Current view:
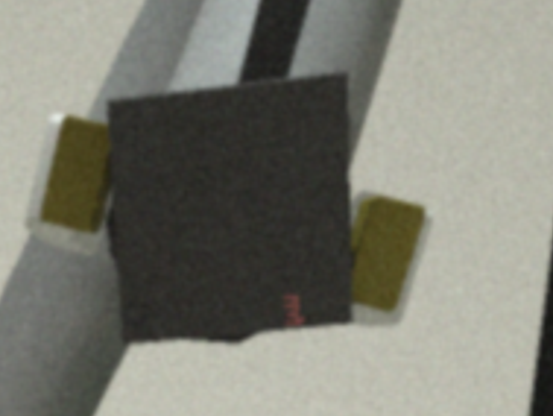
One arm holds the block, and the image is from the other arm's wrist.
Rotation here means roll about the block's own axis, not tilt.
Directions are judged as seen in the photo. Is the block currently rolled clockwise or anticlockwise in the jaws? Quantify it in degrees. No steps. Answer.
anticlockwise, 19°
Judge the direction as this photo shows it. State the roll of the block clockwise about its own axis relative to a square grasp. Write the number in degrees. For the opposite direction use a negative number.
-19
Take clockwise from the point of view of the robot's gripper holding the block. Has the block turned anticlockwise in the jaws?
no
